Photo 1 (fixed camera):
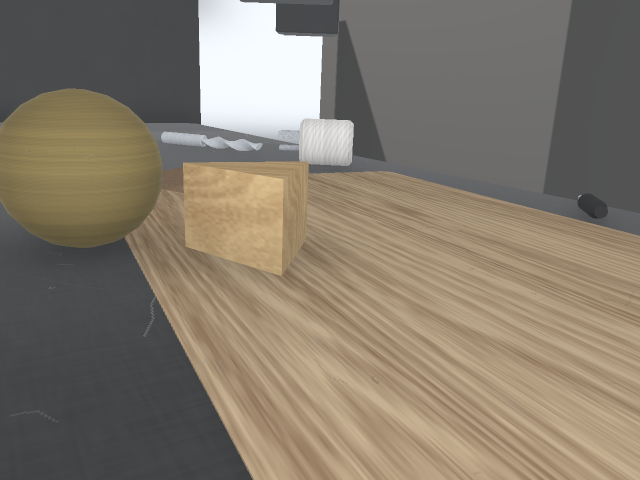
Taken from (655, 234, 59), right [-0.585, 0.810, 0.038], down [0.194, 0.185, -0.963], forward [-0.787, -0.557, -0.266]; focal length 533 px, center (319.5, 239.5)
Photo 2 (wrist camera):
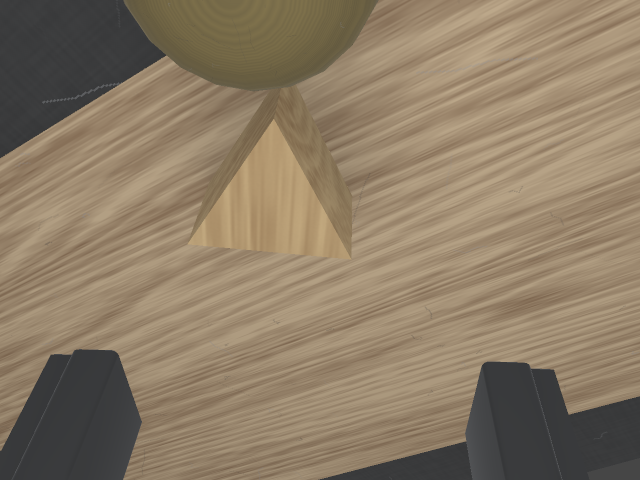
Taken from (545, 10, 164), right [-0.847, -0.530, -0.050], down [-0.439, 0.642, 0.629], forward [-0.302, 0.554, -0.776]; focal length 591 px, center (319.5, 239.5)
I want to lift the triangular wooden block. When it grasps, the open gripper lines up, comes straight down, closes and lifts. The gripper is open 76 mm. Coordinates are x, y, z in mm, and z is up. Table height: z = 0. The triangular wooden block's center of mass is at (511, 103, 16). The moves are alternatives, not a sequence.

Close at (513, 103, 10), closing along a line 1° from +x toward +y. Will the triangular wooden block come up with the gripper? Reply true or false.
true

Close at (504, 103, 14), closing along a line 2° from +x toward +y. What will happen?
It's held firmly, and lifts cleanly.

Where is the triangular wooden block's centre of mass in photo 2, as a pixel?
(277, 180)

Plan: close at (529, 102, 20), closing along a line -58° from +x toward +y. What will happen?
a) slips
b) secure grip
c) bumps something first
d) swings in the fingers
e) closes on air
c

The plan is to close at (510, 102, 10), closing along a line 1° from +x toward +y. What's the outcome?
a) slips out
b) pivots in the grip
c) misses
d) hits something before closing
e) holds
e

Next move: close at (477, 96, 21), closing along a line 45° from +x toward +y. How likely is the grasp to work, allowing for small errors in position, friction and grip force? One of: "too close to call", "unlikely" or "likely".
unlikely

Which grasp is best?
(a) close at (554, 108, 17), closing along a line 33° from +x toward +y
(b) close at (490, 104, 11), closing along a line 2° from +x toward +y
(b)
